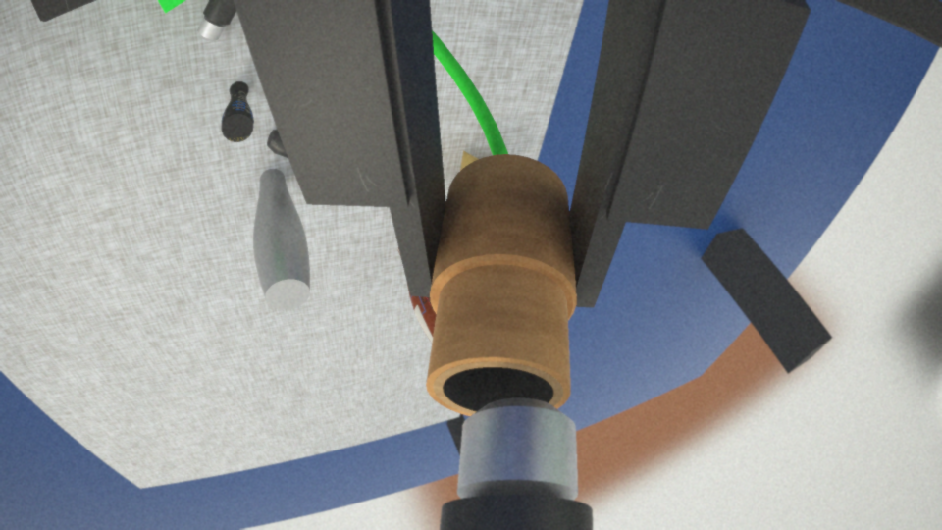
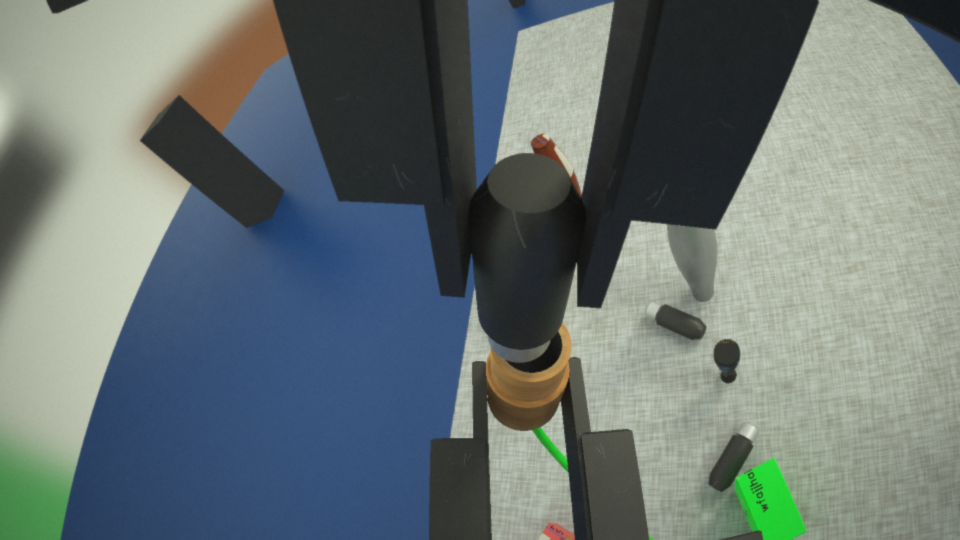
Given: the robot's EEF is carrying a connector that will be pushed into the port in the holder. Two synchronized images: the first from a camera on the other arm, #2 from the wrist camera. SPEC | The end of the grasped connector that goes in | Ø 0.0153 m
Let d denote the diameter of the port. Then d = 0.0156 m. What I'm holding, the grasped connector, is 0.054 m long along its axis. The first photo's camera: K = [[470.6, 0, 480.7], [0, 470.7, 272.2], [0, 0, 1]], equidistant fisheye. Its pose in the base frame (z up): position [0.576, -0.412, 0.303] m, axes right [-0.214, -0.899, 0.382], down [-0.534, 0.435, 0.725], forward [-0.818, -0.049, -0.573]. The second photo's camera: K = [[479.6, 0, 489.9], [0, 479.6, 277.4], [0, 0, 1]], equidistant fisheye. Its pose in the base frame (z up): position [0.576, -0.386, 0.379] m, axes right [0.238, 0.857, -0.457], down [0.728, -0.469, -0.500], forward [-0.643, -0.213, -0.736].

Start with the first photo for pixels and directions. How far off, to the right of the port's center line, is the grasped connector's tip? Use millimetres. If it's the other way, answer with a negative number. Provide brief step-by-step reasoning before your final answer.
Tip at (519, 415), port at (498, 393)
Gap along the axis ≈ 2.9 mm
Pushed straight in, it lands at (520, 396)
Its miss has a component of 22.1 px right
Scale that way ≈ 7.12 px/mm
Offset = 22.1 / 7.12 = 3.1 mm
=> +3.1
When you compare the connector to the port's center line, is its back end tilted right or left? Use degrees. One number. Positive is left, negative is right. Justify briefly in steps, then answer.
Tip at (519, 415)
10 mm back along its center line: (517, 483)
If it were straight, that would be at (516, 484)
The difference has a component of 0.9 px right
At about 7.76 px/mm, that's 0.9 / 7.76 = 0.1 mm
Its back end leans asin(0.1 / 10) = 1° that way, so its tip points left
=> -1
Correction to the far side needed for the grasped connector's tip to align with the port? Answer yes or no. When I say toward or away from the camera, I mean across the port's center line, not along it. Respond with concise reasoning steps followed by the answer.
The first photo: tip at (519, 415), port at (498, 393)
The second photo: tip at (519, 336), port at (531, 343)
Let g be the gap along the axis, d the offset away from the first photo's camera, and s the offset to the right in the first photo
s ≈ 3.1 mm
In the first photo it looks 2.9 mm out along the axis: 0.9 g + 0.43 d - 0.01 s = 2.9
In the second photo it looks 1.3 mm out along the axis: 0.44 g + 0.87 d - 0.21 s = 1.3
Solving: g = 2.9 mm, d = 0.8 mm
=> No
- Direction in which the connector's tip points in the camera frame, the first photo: [0.06, -0.75, 0.66]
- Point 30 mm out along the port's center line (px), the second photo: (540, 277)
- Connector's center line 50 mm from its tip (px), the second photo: (528, 200)
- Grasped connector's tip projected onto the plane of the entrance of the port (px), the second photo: (518, 342)
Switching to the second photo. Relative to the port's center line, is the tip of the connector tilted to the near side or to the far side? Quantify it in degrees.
Far side, 2°
